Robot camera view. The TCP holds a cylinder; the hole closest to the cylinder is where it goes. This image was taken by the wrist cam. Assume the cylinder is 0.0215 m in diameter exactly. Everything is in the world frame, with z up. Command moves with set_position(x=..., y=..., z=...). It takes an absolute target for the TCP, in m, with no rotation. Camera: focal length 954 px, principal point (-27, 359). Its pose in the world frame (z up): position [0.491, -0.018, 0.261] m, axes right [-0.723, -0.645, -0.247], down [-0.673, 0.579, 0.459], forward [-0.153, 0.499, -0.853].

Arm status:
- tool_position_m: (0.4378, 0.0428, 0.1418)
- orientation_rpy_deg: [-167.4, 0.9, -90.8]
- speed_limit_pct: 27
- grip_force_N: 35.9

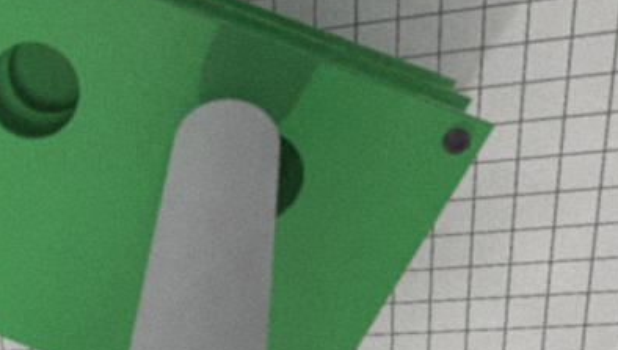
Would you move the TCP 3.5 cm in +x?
set_position(x=0.4728, y=0.0428, z=0.1418)

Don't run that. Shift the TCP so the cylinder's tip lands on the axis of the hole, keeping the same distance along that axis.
set_position(x=0.4262, y=0.0457, z=0.1418)

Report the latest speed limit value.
27%
